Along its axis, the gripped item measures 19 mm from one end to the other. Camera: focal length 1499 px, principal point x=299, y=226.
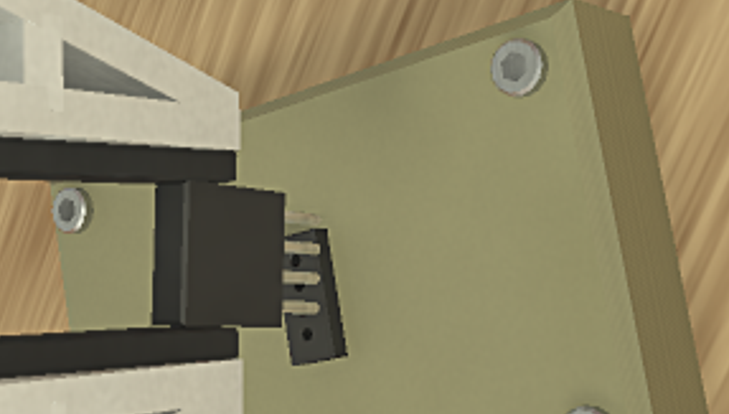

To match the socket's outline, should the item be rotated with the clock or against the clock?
against
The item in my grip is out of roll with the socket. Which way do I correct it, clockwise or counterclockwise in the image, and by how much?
Counterclockwise, by 11°.
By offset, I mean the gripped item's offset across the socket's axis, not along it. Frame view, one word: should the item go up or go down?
down
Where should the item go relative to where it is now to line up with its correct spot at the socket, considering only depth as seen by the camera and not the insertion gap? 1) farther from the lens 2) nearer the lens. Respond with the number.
1
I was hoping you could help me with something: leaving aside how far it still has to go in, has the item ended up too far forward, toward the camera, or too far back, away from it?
forward
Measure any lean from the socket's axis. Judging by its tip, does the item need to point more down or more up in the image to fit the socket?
up
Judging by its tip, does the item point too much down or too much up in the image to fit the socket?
down
